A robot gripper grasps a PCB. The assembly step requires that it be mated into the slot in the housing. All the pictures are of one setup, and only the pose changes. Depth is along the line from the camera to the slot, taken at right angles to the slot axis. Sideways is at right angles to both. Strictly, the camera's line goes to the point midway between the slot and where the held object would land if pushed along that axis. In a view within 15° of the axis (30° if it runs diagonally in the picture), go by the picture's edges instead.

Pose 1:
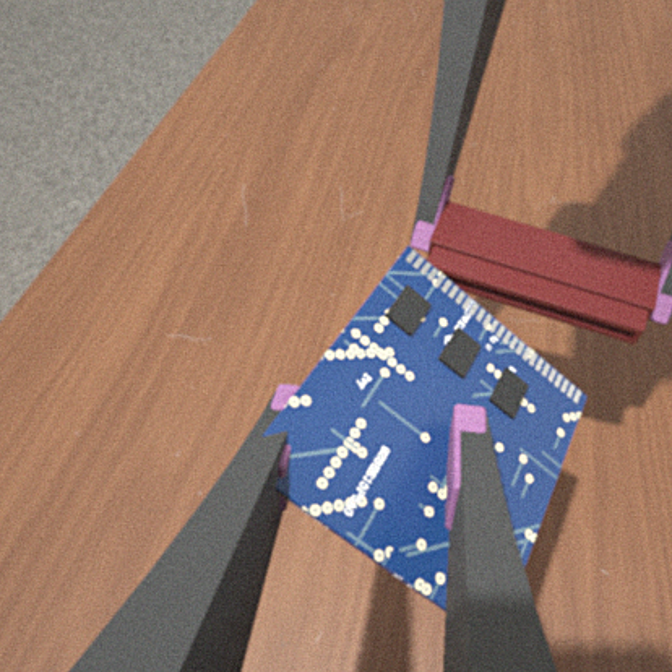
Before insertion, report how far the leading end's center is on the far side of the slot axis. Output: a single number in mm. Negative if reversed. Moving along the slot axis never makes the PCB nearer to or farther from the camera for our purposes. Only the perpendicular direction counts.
-15.7
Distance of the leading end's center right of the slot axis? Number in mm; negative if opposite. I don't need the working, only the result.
-6.0
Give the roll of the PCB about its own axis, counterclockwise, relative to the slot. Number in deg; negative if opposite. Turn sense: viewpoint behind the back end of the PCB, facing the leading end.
-25

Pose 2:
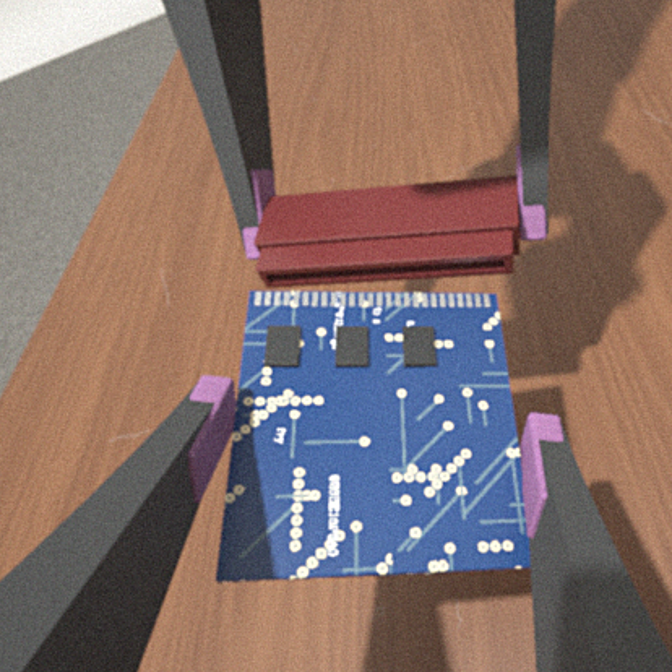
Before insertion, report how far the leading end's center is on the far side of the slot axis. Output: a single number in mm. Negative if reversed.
-0.4
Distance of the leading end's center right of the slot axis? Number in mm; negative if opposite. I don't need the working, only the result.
-0.6
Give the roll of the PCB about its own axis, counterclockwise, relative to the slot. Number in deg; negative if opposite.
-15

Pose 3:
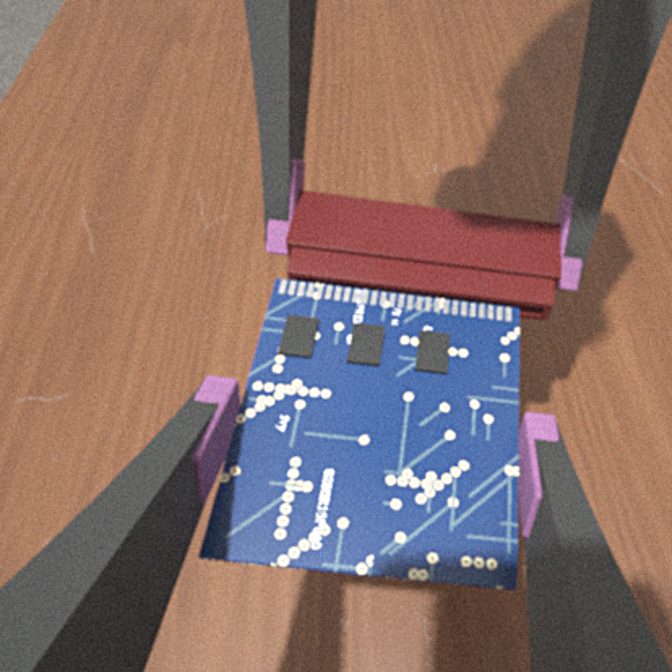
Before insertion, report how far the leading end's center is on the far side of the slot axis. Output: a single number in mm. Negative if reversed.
-0.9
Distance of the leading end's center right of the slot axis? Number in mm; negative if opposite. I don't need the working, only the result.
-4.9
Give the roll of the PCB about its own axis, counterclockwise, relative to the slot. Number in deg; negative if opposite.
0

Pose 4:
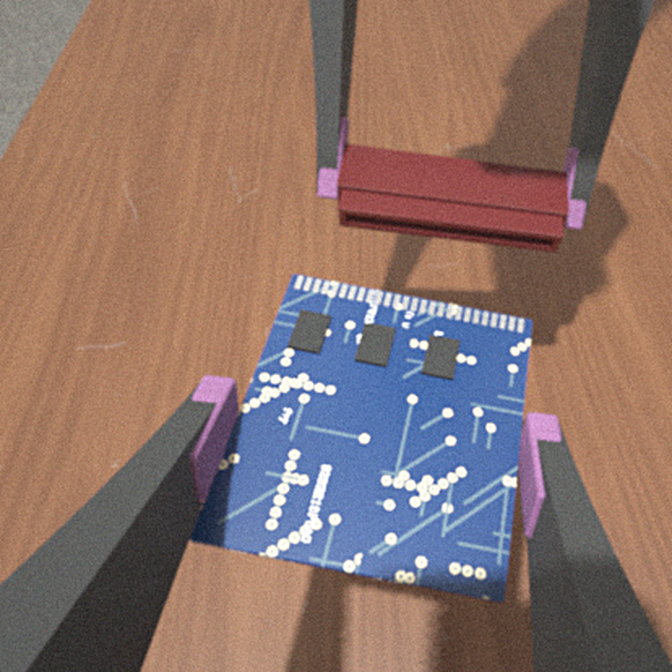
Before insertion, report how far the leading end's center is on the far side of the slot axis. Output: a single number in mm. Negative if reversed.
-10.9
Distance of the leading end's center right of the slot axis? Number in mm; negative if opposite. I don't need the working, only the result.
-7.6
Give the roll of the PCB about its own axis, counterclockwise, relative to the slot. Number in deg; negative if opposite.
0

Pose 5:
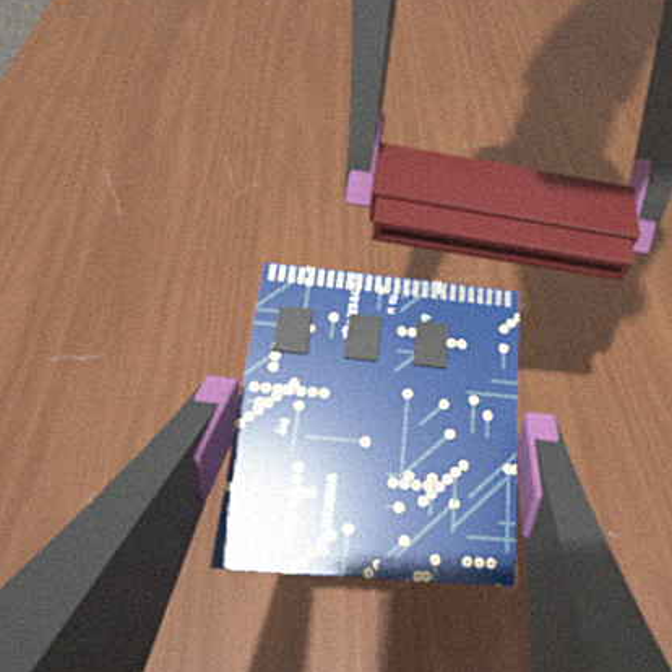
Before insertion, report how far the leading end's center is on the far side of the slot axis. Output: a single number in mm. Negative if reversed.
-2.3
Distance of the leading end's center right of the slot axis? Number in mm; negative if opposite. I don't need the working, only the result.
-23.5
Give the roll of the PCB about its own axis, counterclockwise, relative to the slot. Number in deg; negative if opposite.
0

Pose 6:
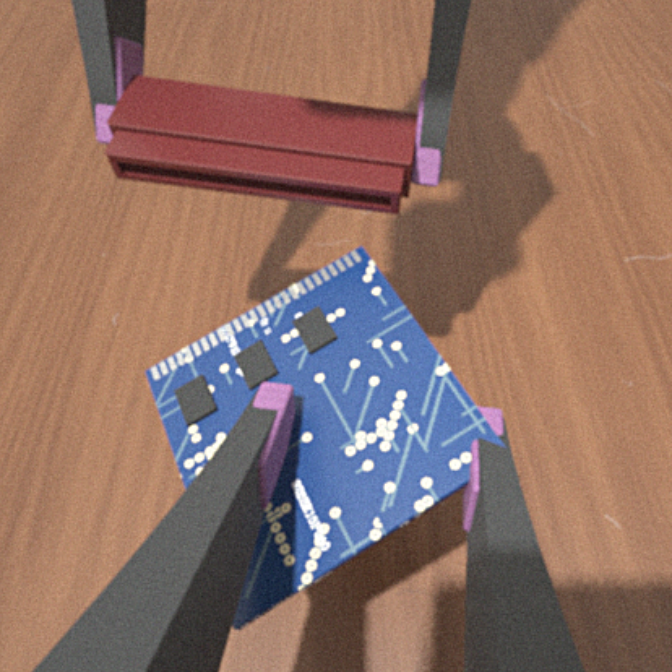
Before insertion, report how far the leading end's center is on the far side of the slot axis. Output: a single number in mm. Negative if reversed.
+18.9
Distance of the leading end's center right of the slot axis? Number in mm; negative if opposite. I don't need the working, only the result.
+7.5
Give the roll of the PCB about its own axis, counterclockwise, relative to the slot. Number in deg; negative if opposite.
+18
